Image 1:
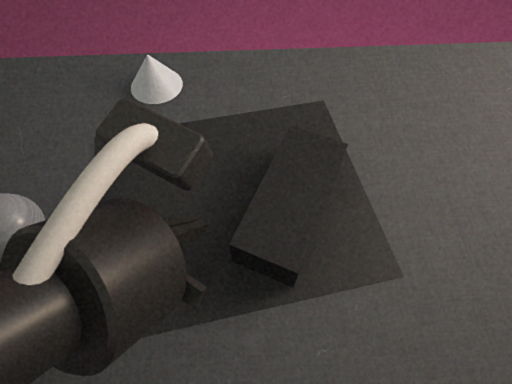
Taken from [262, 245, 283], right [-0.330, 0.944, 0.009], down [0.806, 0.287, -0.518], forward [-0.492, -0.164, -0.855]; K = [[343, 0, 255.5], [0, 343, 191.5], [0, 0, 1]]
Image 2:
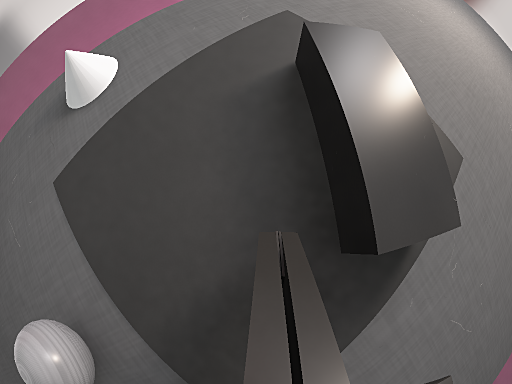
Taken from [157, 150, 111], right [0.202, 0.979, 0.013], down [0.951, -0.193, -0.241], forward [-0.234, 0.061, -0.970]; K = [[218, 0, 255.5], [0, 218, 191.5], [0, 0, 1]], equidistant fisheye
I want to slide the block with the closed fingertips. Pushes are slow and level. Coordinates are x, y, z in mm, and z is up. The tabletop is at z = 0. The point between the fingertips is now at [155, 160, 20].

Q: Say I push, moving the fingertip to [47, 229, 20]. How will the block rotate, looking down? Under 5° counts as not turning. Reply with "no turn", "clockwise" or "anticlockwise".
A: clockwise
